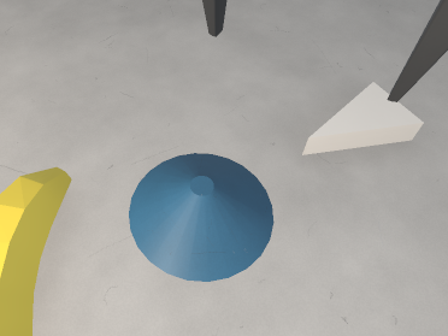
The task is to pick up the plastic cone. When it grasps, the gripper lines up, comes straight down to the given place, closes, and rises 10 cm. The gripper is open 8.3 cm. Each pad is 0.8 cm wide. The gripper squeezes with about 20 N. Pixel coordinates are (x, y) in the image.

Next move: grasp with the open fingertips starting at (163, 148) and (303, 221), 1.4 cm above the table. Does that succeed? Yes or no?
No
